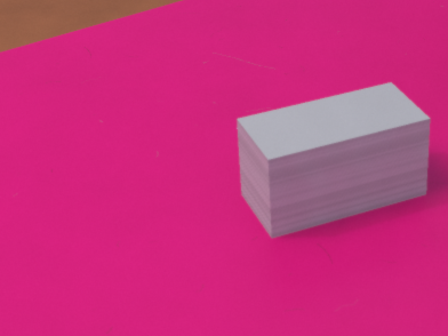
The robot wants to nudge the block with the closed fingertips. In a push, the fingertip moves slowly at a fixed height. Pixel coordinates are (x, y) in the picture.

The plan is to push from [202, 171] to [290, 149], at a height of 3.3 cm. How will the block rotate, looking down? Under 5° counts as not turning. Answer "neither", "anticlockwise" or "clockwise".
neither

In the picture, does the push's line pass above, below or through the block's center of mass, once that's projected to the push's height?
Through it

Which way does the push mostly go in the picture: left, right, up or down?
right
